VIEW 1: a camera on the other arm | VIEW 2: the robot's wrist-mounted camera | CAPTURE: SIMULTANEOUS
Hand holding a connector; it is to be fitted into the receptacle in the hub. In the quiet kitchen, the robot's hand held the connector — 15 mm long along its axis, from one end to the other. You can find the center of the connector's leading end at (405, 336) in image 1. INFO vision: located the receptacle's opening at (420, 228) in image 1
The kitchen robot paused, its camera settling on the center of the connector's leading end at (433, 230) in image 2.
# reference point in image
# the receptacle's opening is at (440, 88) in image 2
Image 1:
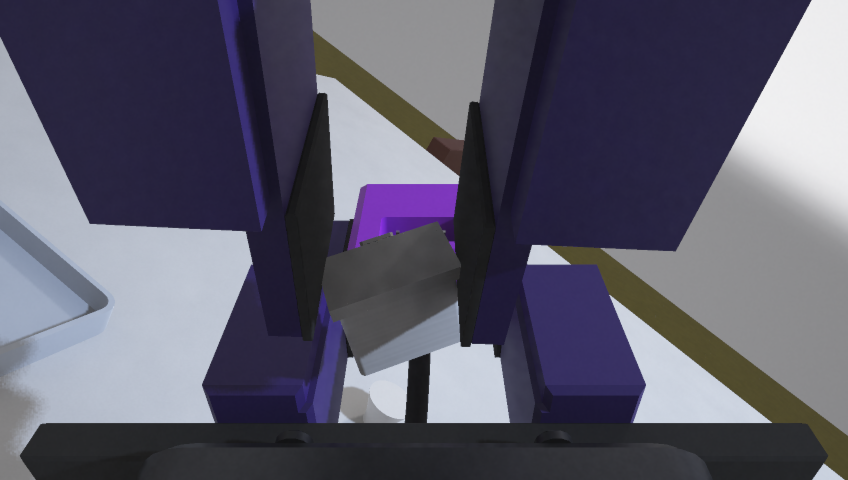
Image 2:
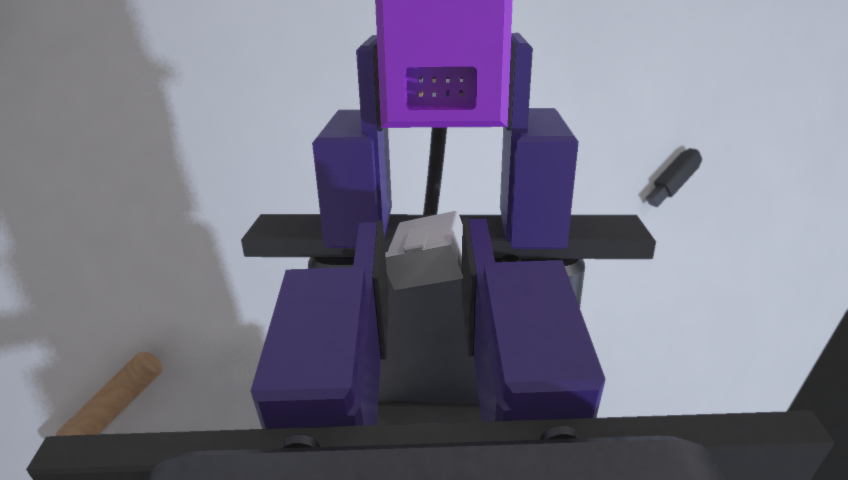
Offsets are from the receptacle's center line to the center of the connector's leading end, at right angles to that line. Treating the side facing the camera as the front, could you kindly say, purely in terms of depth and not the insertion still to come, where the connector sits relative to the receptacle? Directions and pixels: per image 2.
Behind it
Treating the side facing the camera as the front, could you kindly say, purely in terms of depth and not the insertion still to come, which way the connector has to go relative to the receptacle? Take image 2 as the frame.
Toward the front
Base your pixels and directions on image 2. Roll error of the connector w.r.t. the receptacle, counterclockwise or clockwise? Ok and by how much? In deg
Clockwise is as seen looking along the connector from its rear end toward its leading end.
Counterclockwise, 18 deg
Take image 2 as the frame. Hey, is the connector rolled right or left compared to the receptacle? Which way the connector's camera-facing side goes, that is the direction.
Left
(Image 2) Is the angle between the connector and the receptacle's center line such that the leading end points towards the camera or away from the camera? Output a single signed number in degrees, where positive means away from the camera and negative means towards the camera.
-12
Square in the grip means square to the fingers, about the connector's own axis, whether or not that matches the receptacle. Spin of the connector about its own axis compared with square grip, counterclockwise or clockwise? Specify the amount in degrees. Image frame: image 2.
Counterclockwise, 18 deg
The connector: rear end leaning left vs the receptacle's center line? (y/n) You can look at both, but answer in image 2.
Yes
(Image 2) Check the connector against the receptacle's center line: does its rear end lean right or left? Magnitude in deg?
Left, 7 deg
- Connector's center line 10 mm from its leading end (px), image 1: (393, 289)
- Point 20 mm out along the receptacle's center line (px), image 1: (420, 129)
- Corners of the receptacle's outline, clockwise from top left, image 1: (381, 216), (460, 216), (463, 241), (378, 241)
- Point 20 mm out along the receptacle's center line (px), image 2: (438, 104)
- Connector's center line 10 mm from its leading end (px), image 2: (425, 255)
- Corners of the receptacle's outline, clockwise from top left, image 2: (404, 67), (477, 66), (476, 109), (405, 110)
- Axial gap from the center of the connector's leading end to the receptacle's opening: 2.0 mm
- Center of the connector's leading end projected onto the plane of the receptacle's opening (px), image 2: (433, 227)
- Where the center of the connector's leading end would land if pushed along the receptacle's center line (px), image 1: (405, 346)
